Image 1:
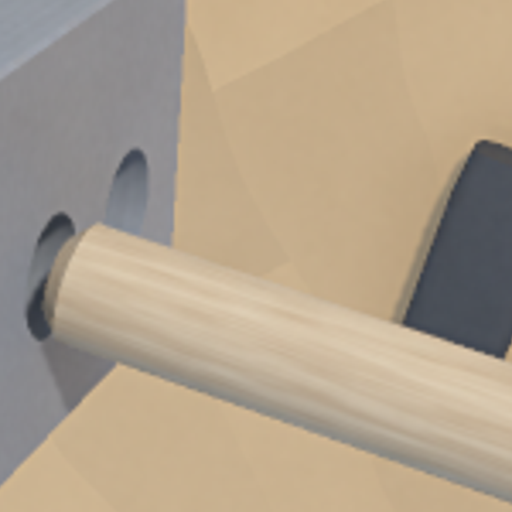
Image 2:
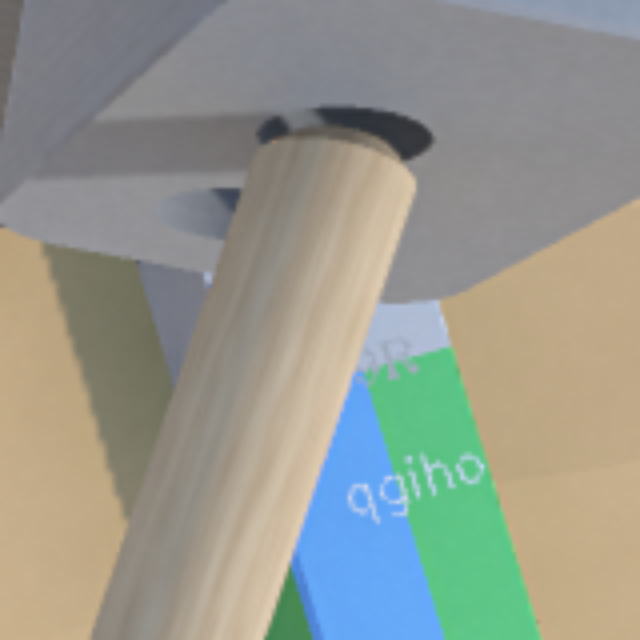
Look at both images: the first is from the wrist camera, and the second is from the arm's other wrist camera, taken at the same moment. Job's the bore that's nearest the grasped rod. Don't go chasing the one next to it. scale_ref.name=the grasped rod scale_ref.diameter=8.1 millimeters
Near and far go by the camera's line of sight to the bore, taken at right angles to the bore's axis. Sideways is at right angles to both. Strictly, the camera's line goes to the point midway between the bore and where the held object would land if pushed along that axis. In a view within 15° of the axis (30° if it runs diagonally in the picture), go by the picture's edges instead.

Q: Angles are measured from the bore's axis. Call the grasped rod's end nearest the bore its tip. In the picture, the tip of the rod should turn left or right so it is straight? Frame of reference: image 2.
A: left
